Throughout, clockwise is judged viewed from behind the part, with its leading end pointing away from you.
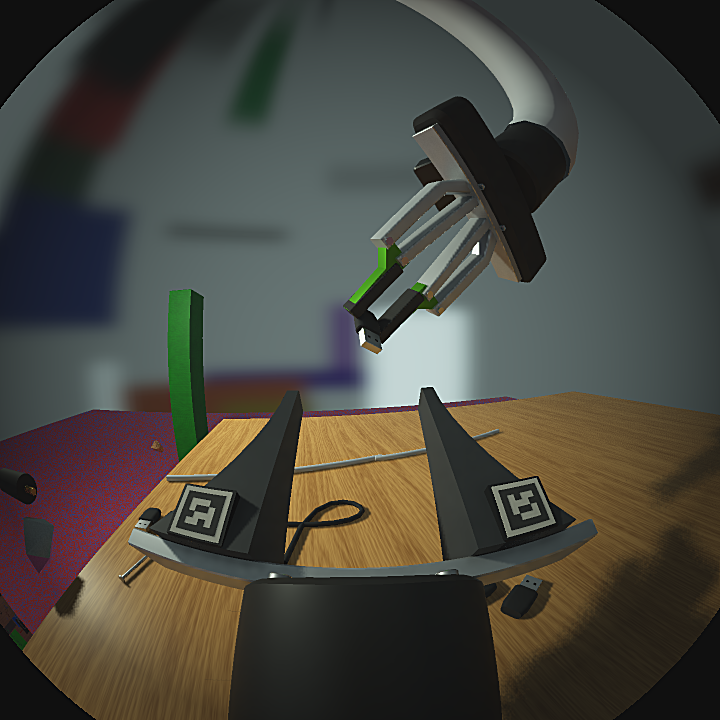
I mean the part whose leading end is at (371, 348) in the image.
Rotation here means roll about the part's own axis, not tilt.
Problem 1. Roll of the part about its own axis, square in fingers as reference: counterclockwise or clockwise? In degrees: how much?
14.2° clockwise

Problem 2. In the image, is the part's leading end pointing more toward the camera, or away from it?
Toward
